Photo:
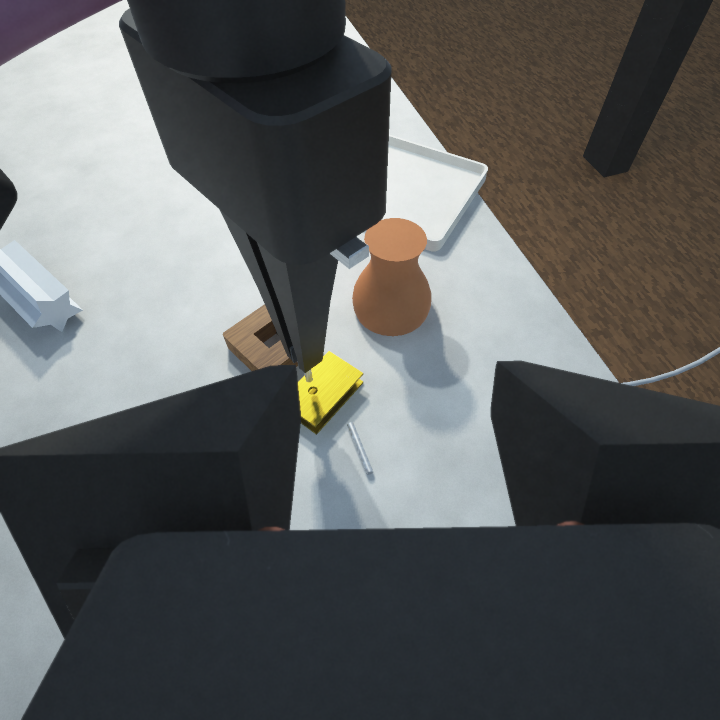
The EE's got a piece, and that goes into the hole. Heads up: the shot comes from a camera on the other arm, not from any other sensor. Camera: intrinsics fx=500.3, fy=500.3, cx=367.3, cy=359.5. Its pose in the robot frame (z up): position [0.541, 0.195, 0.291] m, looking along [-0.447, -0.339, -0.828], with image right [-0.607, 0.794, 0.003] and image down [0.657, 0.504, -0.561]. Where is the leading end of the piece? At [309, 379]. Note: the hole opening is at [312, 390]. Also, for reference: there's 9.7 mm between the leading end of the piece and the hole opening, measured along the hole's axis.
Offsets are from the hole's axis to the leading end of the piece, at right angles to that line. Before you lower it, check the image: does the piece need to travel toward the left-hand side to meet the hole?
No
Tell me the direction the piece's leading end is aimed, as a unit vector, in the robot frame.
[0.00, 0.00, -1.00]
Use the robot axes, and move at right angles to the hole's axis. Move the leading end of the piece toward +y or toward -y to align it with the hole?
+y
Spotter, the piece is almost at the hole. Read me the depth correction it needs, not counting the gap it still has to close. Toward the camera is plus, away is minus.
+2.4 mm
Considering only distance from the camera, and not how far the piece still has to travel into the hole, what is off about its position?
It is too far from the camera
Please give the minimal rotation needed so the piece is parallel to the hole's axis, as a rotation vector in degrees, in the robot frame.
[0, 0, 0]
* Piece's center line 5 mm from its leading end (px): [308, 375]
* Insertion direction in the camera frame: [0.00, 0.56, 0.83]
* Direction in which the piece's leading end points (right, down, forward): [0.00, 0.56, 0.83]
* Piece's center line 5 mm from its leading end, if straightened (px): [308, 375]
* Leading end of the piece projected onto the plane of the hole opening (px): [310, 387]
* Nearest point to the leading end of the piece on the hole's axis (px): [311, 382]
